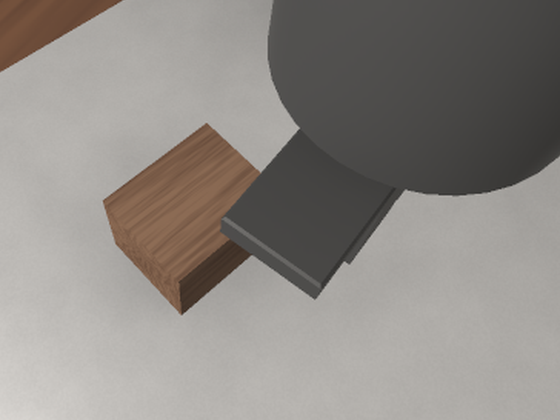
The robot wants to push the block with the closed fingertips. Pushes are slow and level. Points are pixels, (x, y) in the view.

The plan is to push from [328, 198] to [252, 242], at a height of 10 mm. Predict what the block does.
It slides, and turns clockwise by about 20° (seen from above).
